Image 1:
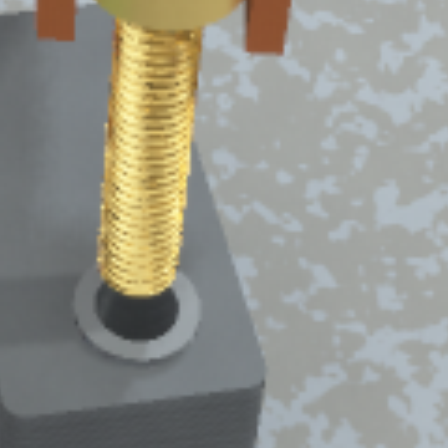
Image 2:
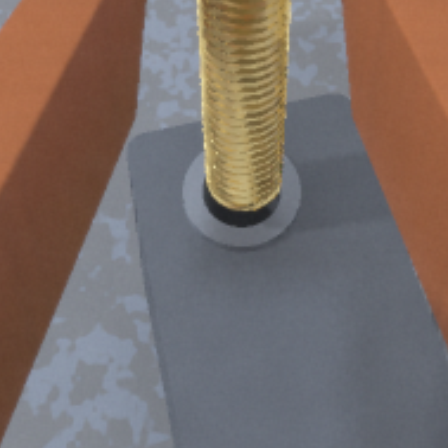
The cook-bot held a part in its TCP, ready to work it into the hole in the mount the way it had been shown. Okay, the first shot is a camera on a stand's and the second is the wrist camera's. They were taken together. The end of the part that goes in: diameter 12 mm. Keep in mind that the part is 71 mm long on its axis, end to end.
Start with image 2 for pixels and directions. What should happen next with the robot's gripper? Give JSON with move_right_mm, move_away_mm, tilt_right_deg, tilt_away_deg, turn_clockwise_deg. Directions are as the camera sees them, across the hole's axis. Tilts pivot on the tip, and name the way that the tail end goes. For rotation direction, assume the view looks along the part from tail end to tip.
{"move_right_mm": -0.3, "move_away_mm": 1.7, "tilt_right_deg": 0, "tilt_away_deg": 0, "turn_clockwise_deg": 0}
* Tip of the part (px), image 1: (137, 266)
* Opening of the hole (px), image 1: (136, 305)
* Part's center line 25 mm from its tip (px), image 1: (147, 153)
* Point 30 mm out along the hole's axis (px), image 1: (149, 172)
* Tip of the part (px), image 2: (244, 177)
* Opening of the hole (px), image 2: (241, 190)
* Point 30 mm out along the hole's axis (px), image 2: (241, 81)
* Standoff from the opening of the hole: 7.0 mm
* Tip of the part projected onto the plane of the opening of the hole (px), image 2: (244, 200)
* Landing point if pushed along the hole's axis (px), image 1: (134, 295)
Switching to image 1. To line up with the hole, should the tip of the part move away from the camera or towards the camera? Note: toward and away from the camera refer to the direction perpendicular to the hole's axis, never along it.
Towards
